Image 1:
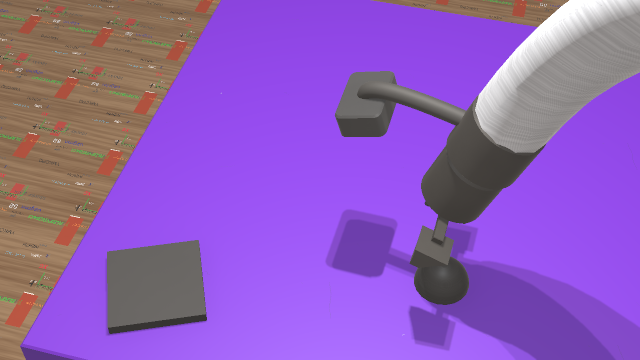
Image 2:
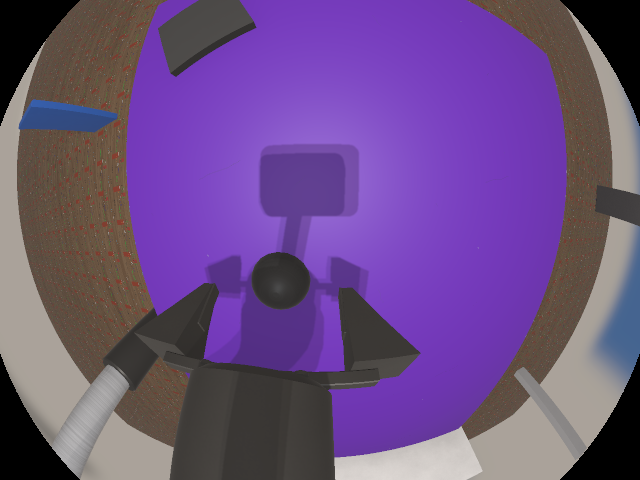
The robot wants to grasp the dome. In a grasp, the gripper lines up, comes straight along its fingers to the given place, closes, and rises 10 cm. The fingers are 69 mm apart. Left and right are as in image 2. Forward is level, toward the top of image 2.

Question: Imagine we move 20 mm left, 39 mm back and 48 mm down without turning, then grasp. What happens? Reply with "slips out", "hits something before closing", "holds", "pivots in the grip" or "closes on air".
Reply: slips out

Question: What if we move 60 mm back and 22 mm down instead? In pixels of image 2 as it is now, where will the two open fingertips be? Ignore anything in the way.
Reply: (244, 340) and (332, 344)

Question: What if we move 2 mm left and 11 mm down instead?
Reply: (222, 280) and (334, 283)
